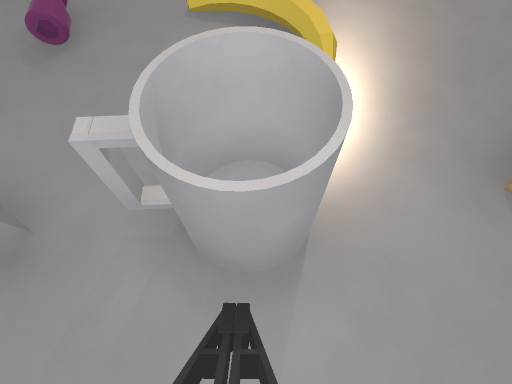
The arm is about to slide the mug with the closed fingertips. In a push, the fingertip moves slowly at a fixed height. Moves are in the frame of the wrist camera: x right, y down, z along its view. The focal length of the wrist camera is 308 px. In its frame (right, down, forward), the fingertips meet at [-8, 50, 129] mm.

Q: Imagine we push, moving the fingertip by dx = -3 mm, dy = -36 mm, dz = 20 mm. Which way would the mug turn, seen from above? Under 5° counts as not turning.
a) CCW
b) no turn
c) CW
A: b

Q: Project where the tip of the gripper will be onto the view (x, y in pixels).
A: [232, 220]

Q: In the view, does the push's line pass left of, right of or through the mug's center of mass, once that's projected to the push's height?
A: Through it
